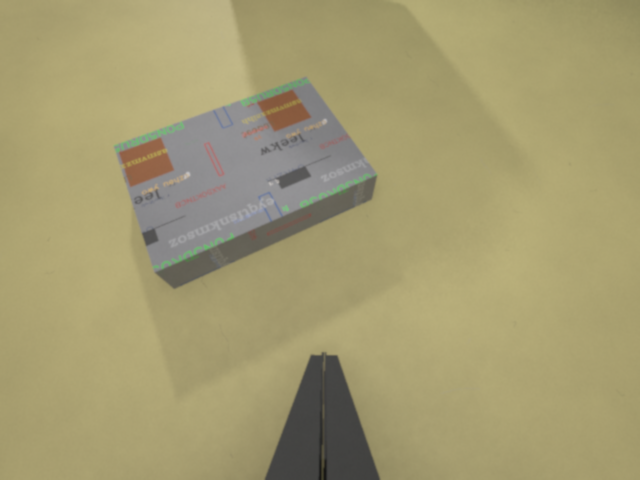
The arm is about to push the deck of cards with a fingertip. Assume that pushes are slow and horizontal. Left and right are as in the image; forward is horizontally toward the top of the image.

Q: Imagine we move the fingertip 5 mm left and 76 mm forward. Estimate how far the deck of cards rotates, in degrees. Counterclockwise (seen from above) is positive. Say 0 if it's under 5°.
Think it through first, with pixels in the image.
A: The push goes from [323, 367] to [311, 180].
In the image, it goes mostly up.
The center of mass is at [246, 173].
The push's line passes right of the center of mass.
Pushing up, right of the center of mass, turns it counterclockwise.
Answer: 18
